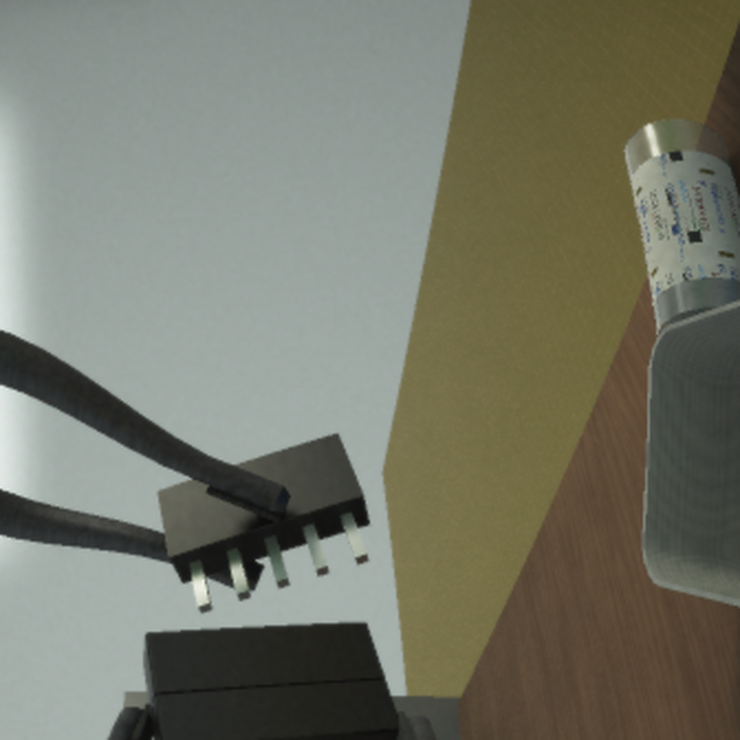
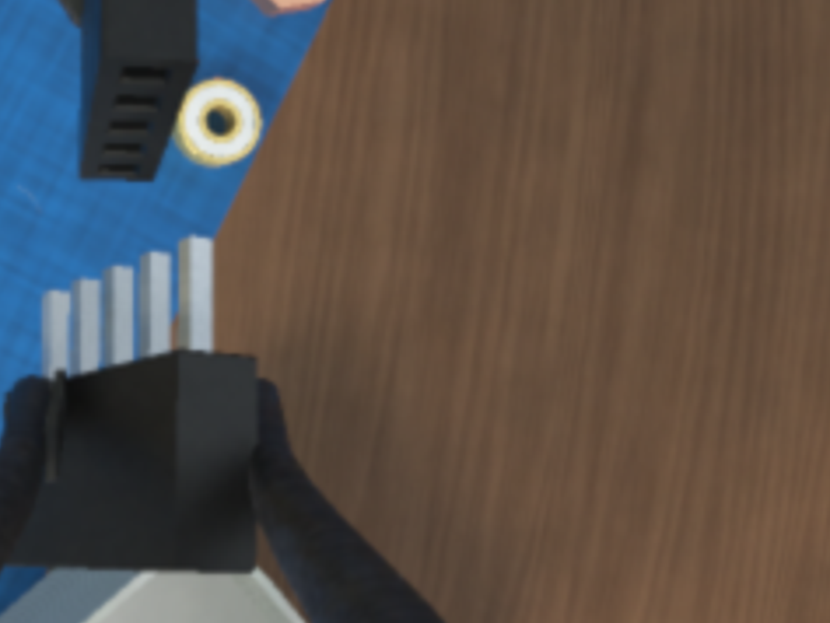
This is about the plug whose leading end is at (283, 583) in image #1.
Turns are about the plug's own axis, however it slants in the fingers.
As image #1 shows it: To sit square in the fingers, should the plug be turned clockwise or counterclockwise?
clockwise
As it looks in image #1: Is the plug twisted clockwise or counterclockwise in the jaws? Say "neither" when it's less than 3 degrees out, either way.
counterclockwise
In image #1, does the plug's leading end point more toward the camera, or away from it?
toward
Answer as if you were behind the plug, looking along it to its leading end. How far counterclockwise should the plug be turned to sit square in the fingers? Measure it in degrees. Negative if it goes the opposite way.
29
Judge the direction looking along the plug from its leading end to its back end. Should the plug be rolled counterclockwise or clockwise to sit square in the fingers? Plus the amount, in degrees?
clockwise, 29 degrees
